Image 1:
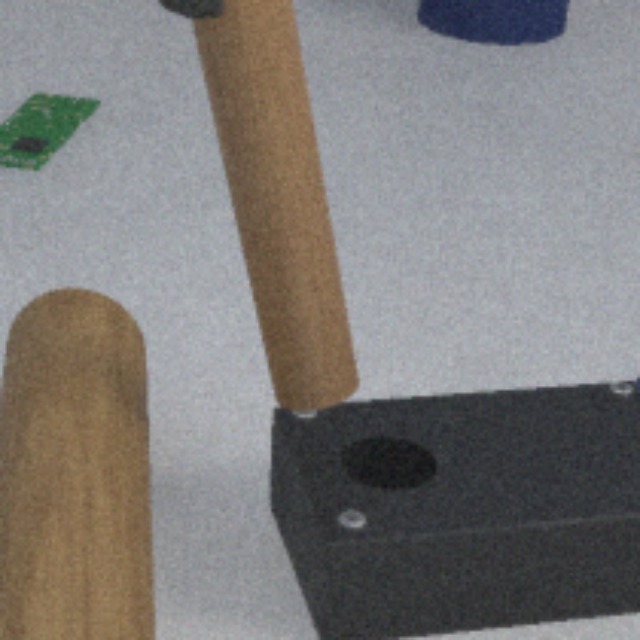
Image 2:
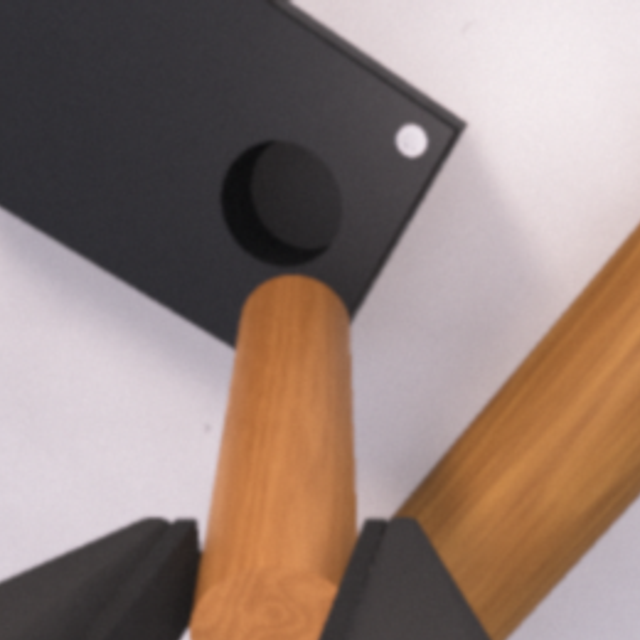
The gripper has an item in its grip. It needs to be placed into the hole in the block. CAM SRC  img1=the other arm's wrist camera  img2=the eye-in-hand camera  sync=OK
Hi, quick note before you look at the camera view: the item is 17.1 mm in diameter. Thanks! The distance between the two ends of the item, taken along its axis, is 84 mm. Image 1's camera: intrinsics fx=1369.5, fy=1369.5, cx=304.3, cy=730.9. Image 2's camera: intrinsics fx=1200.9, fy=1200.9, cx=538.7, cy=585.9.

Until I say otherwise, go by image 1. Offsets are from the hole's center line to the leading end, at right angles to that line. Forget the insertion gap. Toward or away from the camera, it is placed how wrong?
Too far away from the camera
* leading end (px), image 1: (317, 389)
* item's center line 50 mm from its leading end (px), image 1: (266, 132)
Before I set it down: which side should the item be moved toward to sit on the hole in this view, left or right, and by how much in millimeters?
Right, 15 millimeters
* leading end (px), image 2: (296, 327)
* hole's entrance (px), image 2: (281, 205)
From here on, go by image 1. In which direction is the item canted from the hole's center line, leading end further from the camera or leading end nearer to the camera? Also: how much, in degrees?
nearer, 0.6 degrees
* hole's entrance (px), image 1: (388, 462)
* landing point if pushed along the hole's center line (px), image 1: (314, 432)
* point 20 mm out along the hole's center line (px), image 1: (398, 370)
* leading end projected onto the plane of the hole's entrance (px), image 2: (306, 316)
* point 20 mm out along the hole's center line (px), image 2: (254, 219)
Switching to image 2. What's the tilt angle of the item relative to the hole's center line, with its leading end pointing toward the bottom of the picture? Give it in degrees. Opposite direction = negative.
-10.6
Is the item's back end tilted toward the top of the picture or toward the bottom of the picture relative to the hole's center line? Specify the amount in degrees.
down, 10.6 degrees
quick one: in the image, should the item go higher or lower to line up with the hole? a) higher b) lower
a
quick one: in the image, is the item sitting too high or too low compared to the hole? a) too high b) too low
b
